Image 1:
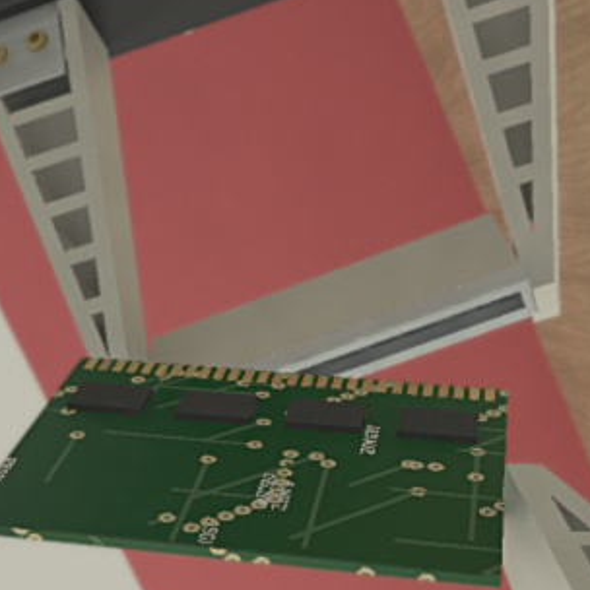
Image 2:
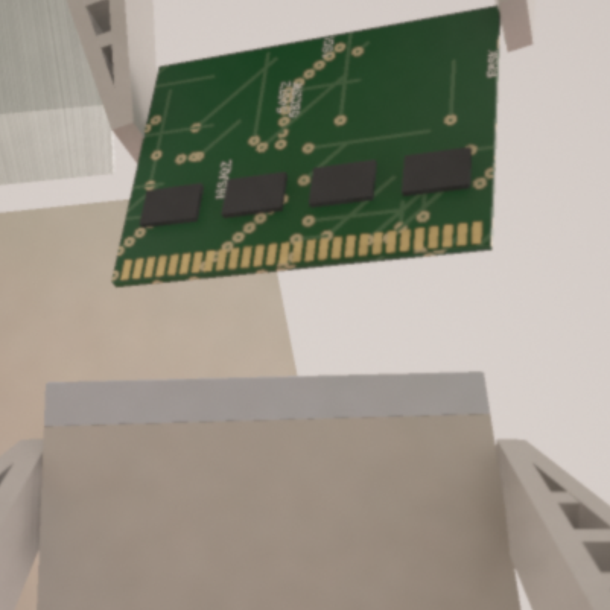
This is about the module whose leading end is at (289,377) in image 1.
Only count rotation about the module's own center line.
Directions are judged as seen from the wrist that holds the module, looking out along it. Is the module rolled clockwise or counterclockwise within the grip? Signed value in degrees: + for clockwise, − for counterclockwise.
-1

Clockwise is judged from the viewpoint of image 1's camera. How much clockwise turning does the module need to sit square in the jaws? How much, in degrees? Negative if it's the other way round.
1
